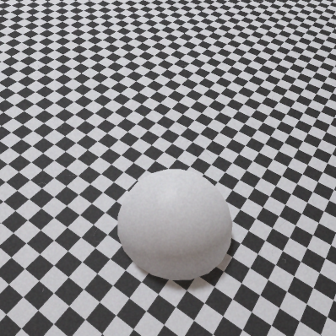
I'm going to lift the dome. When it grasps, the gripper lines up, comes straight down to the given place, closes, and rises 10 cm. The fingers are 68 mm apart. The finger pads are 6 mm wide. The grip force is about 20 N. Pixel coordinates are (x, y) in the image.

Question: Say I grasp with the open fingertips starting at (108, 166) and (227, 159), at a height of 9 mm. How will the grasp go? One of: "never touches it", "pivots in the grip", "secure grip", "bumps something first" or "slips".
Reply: never touches it
